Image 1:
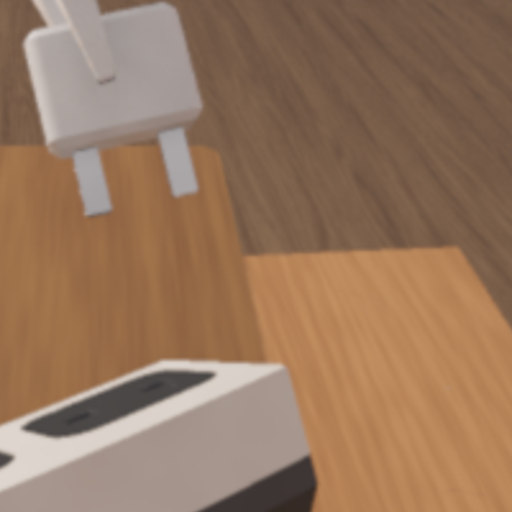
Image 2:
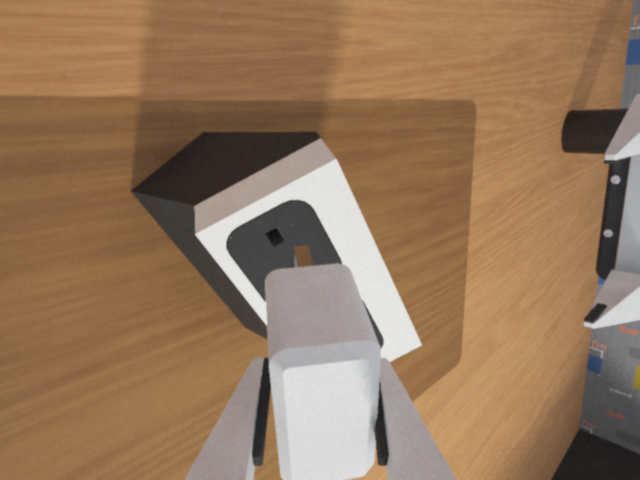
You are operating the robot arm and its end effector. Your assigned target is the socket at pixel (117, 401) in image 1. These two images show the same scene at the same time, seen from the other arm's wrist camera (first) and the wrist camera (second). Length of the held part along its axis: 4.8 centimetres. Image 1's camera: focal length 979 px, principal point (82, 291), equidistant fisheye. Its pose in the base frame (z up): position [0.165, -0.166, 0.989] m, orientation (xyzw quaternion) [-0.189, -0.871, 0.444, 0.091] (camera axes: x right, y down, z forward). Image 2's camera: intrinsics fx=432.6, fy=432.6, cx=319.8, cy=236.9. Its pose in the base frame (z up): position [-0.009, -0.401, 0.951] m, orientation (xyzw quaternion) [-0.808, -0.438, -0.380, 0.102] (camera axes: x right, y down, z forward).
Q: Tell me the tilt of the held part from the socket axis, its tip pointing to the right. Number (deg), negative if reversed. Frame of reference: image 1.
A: -4
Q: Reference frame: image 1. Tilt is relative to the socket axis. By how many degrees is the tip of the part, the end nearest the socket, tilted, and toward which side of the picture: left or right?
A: 4° to the left
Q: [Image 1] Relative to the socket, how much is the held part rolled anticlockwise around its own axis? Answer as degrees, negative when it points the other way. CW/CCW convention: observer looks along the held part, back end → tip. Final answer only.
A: -24
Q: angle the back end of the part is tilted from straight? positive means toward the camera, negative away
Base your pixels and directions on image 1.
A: -6°
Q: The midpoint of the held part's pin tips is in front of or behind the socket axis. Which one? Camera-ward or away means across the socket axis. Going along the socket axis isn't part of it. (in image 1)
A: Behind
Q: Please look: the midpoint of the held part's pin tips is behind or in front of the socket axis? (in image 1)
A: Behind
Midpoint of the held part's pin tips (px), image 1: (142, 205)
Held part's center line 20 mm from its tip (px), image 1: (123, 128)
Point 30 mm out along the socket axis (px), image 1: (82, 286)
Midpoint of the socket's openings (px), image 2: (287, 257)
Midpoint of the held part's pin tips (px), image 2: (302, 287)
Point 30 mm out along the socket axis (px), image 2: (304, 305)
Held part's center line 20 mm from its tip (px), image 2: (311, 333)
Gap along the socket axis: 45 mm
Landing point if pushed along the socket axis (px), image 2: (277, 213)
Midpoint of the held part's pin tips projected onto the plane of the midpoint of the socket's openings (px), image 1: (193, 374)
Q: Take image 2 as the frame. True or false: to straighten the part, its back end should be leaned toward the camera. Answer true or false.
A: false
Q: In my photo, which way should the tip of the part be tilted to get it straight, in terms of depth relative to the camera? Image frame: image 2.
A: Toward the camera
